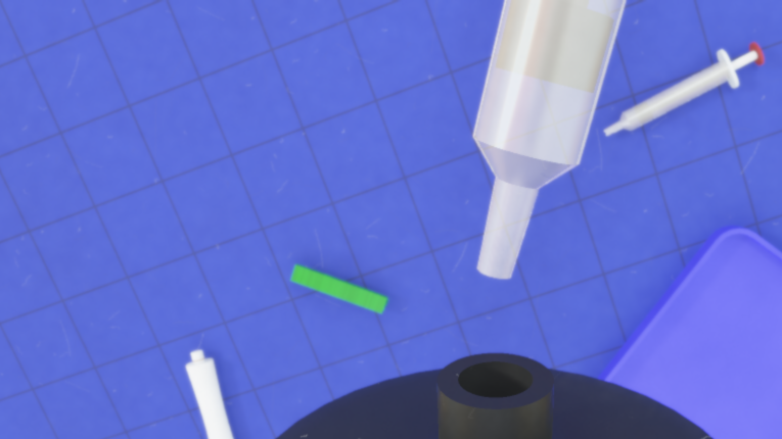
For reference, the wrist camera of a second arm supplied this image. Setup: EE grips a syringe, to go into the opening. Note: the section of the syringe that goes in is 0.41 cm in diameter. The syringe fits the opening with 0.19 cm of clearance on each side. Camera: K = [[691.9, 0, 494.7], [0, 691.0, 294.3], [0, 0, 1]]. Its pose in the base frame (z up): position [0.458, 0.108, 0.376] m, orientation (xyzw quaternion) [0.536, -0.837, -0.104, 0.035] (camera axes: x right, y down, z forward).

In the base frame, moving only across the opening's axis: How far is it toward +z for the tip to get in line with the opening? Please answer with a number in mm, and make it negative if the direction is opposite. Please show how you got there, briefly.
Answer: Move to the right ≈ 0.2 mm, along [-0.43, -0.90, -0.05]
Move away from the viewer ≈ 2.2 mm, along [0.17, -0.02, -0.99]
z: 0.2 × -0.05 + 2.2 × -0.99 = -2.2 mm
Answer: -2.2
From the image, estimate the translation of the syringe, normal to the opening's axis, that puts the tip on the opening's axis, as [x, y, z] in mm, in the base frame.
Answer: [0.3, -0.2, -2.2]
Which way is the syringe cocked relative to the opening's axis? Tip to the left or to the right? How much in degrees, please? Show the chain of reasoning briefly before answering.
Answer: Tip at (494, 272)
20 mm back along its center line: (551, 54)
If it were straight, that would be at (494, 46)
The difference has a component of 57.1 px to the right
At about 11.87 px/mm, that's 57.1 / 11.87 = 4.8 mm
Its tail end leans asin(4.8 / 20) = 14° that way, so its tip points to the left
Answer: left, 14°
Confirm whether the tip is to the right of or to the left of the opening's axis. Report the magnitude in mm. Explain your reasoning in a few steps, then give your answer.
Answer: Tip at (494, 272), opening at (495, 378)
Gap along the axis ≈ 12.5 mm
Pushed straight in, it lands at (494, 389)
Its miss has a component of 1.5 px to the left
Scale that way ≈ 9.78 px/mm
Offset = 1.5 / 9.78 = 0.2 mm
Answer: left, 0.2 mm
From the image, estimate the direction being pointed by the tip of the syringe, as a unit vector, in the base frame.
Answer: [-0.77, 0.63, -0.10]
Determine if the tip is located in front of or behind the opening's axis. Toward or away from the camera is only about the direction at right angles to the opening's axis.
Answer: in front
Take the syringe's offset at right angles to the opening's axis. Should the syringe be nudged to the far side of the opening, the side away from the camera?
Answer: Yes
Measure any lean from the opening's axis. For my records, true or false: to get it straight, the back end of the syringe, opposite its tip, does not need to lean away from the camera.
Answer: True
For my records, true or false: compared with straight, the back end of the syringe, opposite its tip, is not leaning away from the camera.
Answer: False
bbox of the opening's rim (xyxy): [458, 361, 533, 397]
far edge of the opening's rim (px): (495, 361)
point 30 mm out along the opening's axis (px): (496, 76)
